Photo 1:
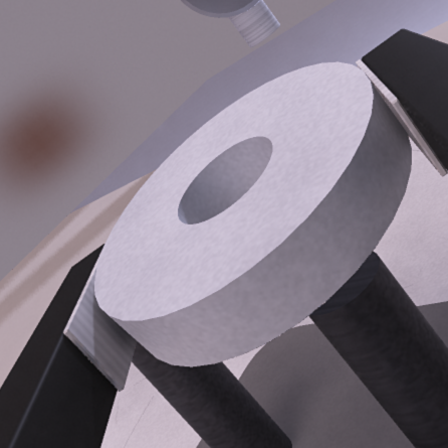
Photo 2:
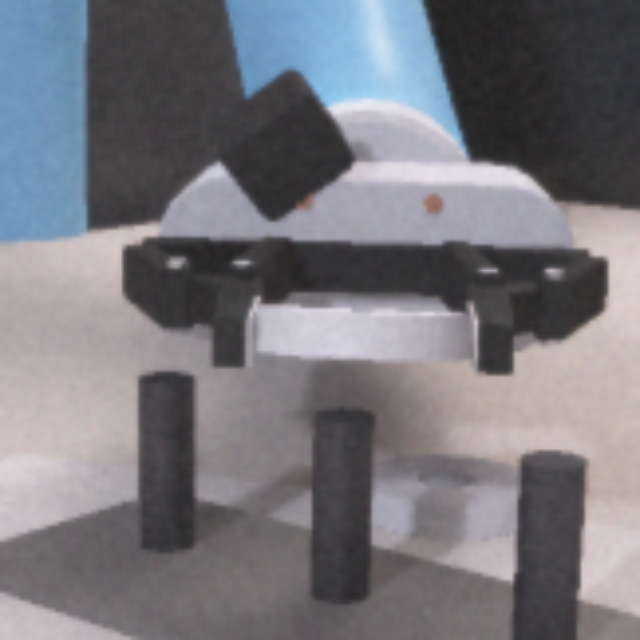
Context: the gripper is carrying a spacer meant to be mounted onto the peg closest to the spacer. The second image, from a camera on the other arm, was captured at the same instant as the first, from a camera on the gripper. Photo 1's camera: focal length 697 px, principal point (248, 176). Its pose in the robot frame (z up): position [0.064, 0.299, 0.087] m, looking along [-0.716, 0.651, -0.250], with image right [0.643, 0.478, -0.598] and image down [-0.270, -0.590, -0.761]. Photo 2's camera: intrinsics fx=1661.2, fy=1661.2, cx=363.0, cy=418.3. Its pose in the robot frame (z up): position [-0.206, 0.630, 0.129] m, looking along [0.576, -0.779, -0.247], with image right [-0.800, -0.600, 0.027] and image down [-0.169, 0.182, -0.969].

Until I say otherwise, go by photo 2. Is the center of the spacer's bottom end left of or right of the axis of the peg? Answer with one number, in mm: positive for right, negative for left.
+3.4
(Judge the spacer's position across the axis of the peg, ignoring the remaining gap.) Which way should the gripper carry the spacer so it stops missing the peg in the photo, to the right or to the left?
It should carry it to the left.
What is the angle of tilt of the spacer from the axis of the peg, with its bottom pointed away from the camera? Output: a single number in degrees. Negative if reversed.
-10
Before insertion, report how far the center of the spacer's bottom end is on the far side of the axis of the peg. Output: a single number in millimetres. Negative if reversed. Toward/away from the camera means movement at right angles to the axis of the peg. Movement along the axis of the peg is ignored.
-0.2
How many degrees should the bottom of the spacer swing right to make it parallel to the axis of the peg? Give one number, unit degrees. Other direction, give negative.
+1
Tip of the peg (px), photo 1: (340, 281)
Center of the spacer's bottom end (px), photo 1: (265, 225)
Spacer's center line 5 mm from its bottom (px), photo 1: (243, 200)
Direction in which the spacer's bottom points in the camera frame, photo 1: [0.60, 0.69, 0.40]
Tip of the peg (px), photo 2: (344, 415)
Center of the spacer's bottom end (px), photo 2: (361, 355)
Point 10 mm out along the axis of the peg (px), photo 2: (345, 368)
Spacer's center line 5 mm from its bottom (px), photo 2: (362, 331)
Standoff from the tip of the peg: 13.0 mm
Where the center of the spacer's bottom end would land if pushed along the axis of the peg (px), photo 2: (360, 415)
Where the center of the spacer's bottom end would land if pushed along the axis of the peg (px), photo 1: (320, 294)
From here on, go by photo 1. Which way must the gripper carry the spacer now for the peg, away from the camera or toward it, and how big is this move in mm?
Toward the camera, 0.9 mm.
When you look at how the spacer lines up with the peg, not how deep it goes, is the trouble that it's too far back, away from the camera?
Yes
